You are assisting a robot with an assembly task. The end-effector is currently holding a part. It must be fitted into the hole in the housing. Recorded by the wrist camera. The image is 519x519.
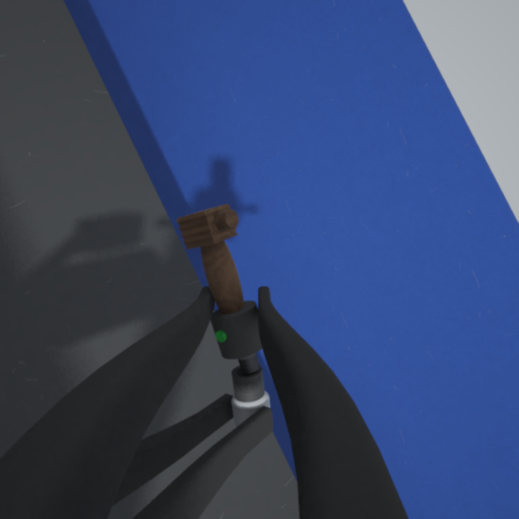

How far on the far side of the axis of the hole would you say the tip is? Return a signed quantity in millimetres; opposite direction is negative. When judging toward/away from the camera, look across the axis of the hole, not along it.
-0.6

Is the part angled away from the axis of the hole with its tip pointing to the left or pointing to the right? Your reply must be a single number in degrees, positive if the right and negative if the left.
9

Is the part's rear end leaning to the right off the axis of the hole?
No

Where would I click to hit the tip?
(251, 368)

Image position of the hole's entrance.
(246, 370)

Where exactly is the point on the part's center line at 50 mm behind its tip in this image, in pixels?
(213, 247)

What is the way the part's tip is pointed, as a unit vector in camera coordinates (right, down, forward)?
[0.27, 0.95, 0.17]

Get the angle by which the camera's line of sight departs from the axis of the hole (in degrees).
64°

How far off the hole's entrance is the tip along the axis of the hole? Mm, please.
0.7 mm

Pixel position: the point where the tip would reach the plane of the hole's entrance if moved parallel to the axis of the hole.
(251, 370)

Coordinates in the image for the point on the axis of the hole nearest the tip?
(246, 368)
